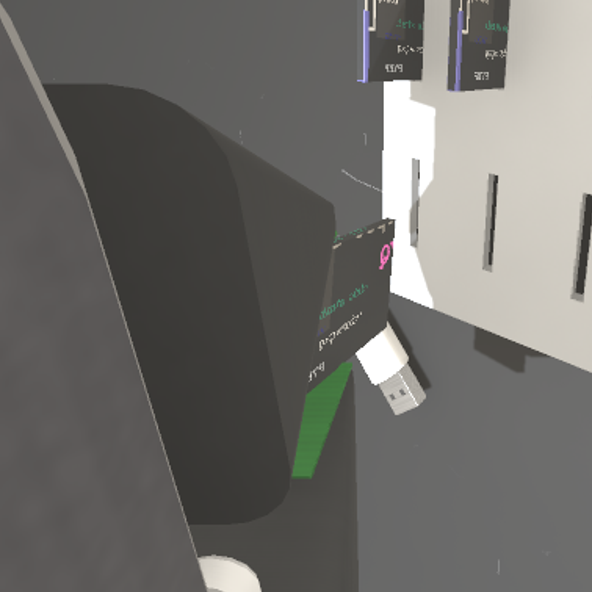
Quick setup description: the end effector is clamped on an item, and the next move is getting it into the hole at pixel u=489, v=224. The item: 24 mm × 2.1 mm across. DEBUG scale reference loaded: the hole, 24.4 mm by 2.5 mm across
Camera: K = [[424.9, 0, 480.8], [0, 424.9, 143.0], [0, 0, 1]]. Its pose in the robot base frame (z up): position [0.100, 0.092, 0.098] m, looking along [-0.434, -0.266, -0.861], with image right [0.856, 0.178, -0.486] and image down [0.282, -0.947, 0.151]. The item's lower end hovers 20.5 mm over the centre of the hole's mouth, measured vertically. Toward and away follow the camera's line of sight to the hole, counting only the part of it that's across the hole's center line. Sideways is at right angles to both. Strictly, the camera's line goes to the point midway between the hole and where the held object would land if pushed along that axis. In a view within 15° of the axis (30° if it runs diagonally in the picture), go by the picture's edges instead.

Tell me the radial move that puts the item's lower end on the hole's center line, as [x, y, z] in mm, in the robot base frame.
[12.2, 9.4, 0.0]
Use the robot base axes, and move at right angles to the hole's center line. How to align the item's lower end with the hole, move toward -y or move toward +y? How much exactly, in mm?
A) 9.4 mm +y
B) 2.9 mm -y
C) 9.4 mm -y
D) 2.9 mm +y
A
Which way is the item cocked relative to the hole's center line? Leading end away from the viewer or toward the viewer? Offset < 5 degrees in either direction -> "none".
away
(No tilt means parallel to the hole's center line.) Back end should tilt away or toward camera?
away
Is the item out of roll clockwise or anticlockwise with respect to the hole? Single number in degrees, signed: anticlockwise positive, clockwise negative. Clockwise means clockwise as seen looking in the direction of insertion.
0
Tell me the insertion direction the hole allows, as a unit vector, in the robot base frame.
[0.00, 0.00, -1.00]
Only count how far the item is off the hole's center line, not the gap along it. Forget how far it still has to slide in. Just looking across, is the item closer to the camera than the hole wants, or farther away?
farther away
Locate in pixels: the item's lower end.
(387, 272)
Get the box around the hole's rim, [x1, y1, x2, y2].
[482, 173, 497, 272]
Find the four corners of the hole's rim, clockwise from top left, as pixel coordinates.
(488, 173), (497, 175), (491, 272), (482, 269)
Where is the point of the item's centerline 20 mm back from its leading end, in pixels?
(322, 313)
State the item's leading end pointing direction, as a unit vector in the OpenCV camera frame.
[0.35, -0.06, 0.94]
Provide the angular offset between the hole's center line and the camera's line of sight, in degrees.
34 degrees
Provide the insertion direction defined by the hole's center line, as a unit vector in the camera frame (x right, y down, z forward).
[0.49, -0.15, 0.86]
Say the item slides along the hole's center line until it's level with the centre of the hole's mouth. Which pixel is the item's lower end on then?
(441, 239)
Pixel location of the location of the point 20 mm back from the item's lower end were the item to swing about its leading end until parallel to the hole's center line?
(309, 320)
